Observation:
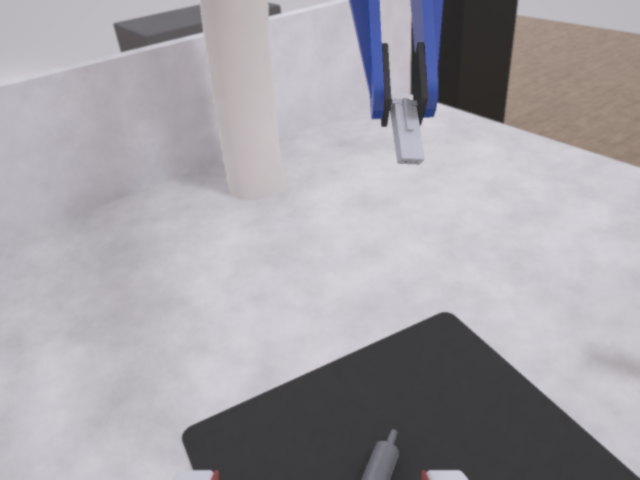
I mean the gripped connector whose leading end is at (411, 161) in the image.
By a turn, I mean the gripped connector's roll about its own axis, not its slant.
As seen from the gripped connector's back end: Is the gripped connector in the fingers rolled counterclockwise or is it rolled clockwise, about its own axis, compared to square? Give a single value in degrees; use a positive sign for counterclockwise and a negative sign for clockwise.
+18
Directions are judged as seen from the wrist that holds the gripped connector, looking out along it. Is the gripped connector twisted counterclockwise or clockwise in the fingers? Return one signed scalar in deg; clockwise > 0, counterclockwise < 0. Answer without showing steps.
-18
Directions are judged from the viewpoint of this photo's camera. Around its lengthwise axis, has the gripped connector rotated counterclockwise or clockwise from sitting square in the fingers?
clockwise
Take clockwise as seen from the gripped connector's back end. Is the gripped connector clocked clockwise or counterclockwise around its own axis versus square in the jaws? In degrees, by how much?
counterclockwise, 18°
